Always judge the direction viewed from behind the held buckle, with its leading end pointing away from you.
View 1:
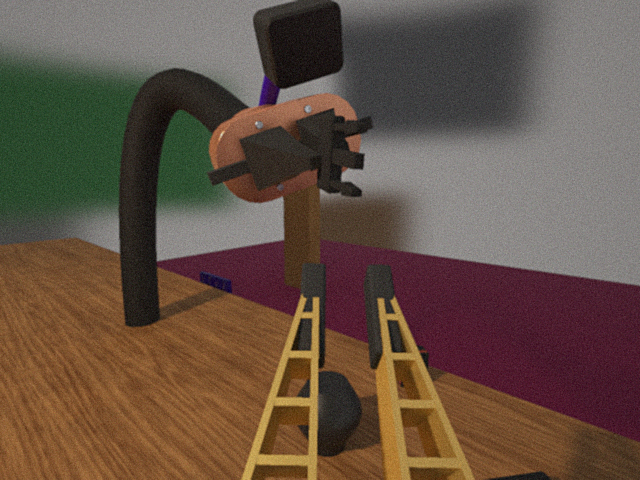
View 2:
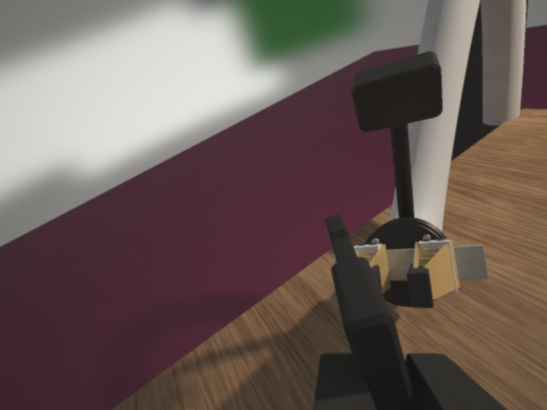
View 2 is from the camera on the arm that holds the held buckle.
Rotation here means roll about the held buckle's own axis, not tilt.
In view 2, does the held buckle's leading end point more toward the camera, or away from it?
Away
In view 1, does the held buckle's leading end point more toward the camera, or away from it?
Toward
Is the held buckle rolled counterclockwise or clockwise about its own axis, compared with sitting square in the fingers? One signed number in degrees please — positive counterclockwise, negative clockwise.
20
